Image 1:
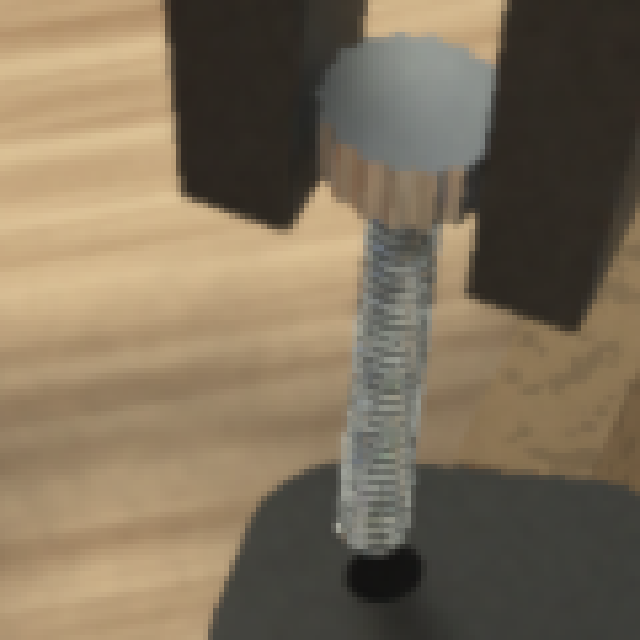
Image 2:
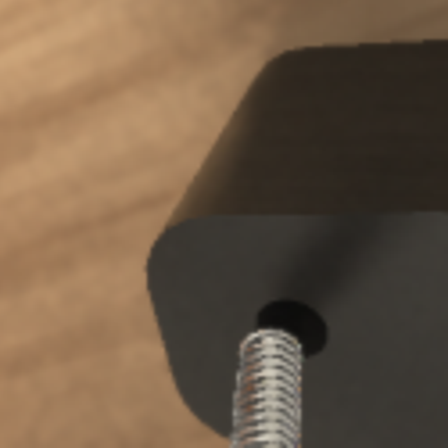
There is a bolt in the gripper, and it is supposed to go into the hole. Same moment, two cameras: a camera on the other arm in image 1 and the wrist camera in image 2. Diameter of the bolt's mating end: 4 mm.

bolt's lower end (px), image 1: (371, 529)
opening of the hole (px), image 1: (384, 572)
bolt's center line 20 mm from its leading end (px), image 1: (396, 291)
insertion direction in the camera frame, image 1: [0.06, 0.64, 0.77]
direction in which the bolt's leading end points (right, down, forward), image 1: [-0.17, 0.57, 0.80]
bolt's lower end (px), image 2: (270, 351)
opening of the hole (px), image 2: (291, 329)
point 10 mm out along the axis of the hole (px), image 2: (245, 428)
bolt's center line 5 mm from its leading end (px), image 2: (267, 402)
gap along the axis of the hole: 3 mm
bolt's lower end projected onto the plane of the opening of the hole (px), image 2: (284, 322)
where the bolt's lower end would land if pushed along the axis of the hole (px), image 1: (380, 565)
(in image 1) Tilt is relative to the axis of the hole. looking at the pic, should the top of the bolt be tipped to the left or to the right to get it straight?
left
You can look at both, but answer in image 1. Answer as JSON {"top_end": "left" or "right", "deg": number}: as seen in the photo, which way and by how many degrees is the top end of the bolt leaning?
{"top_end": "right", "deg": 11.8}
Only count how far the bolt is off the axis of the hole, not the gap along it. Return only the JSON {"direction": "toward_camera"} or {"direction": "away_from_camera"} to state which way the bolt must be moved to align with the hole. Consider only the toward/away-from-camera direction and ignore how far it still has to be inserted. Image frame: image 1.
{"direction": "toward_camera"}
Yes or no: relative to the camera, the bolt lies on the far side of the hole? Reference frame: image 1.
Yes
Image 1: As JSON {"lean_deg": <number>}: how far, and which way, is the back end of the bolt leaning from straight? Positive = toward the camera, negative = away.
{"lean_deg": 7.7}
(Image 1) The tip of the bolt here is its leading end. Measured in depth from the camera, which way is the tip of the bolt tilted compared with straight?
Away from the camera
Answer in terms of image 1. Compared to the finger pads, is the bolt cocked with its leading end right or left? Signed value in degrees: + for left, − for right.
0.0
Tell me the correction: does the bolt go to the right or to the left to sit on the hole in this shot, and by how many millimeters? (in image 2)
To the right, 1 millimeter
